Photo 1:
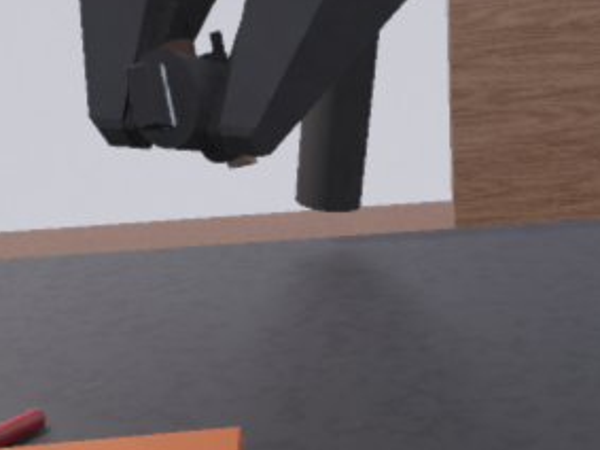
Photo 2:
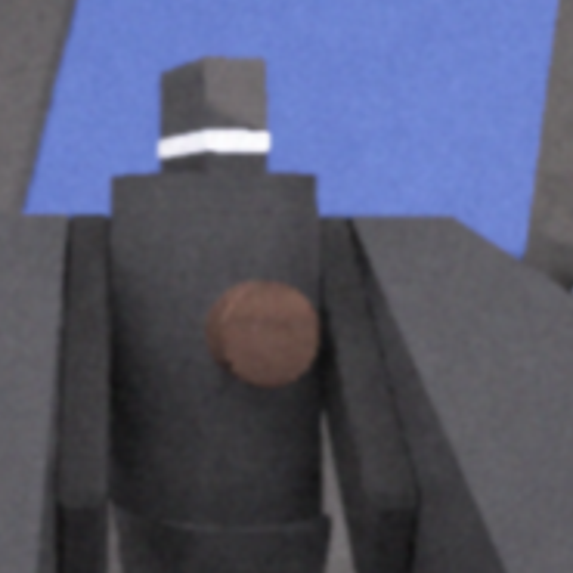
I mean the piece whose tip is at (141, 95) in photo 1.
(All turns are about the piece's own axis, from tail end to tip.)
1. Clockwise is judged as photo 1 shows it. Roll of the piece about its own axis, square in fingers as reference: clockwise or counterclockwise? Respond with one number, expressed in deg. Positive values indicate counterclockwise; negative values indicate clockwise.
15

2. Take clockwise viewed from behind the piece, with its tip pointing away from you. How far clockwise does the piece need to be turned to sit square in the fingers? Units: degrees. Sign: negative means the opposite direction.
-15
